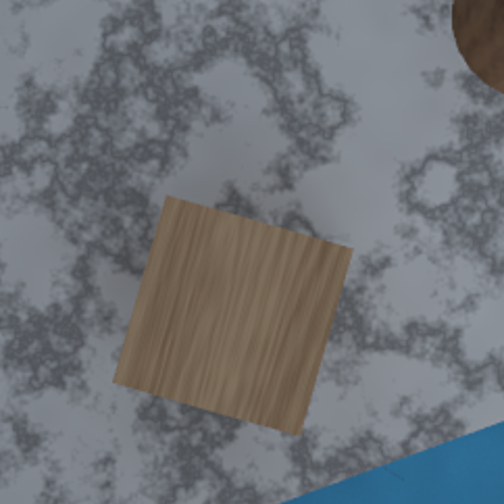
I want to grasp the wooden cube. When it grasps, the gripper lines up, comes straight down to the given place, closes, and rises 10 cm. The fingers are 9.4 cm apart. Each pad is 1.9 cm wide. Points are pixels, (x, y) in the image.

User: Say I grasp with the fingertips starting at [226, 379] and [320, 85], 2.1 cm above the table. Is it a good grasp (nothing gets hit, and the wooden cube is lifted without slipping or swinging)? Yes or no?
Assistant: No
